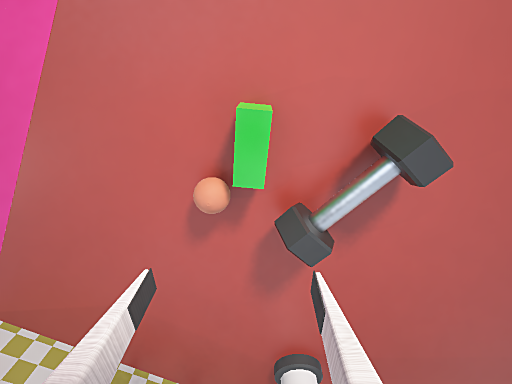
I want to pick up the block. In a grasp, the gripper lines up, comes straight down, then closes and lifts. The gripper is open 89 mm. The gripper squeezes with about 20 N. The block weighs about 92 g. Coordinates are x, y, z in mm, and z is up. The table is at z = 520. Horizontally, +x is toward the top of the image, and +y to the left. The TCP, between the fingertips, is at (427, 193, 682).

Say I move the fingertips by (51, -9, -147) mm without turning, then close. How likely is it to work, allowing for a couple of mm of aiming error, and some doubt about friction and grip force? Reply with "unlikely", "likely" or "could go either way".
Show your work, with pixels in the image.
Open fingertips: (212, 131) and (299, 131)
Their height above the table: 14 mm
Way in: clear.
The fingers overlap it by 28 mm from their tips.
Width at the pads: 32 mm
Once gripped, the pads press on it about 5° from head-on.
Weight: about 92 g
Center of mass: (251, 145), 13 mm horizontally from the middle of where it's gripped
The pads can hold that.
Answer: likely

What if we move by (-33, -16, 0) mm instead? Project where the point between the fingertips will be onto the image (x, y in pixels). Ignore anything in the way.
(260, 318)

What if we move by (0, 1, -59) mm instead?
(239, 221)

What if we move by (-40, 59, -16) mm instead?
(153, 301)

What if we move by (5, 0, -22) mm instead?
(236, 247)
